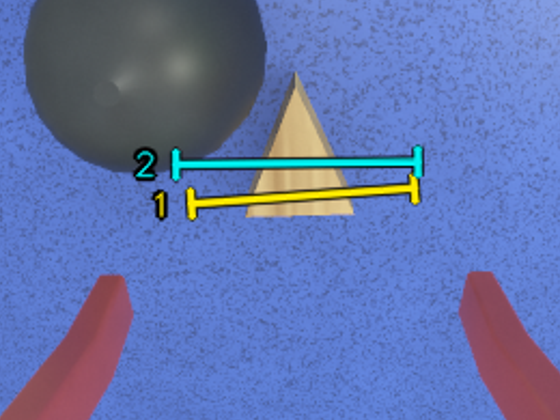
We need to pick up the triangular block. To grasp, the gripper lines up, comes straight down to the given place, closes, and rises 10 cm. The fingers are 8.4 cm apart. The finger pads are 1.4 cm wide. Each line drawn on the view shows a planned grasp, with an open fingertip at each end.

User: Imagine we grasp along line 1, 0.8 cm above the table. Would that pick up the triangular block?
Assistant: Yes
